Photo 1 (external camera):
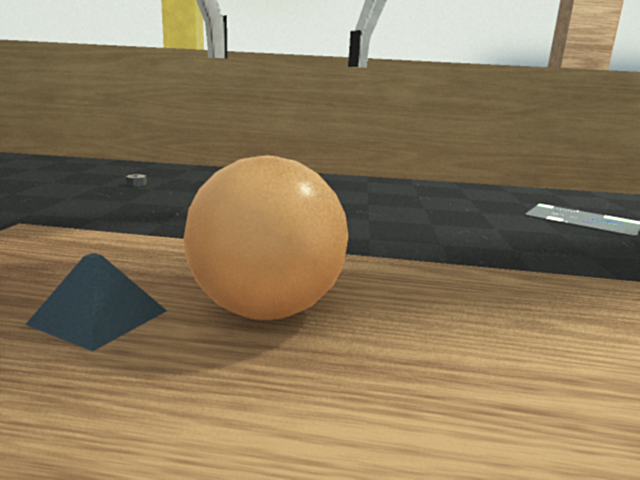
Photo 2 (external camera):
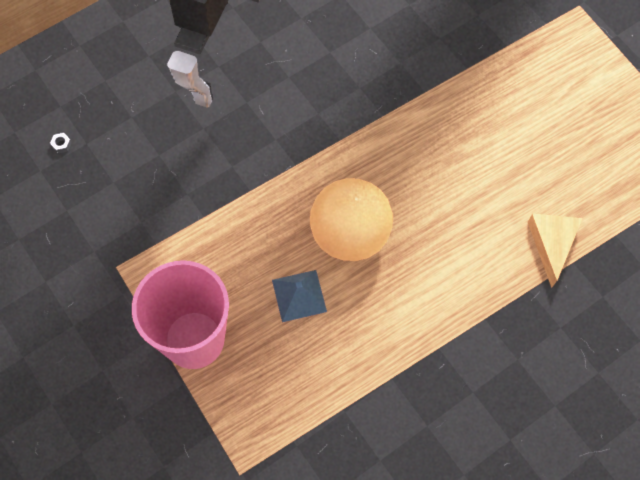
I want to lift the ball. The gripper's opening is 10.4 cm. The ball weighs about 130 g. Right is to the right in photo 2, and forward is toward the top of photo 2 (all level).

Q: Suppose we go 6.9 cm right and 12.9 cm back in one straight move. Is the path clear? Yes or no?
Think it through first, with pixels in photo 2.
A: Path of the gripper's tip: [229, 47] to [308, 183]
Height above the table: 11.6 cm to 11.6 cm
Nothing is in the way.
Answer: Yes
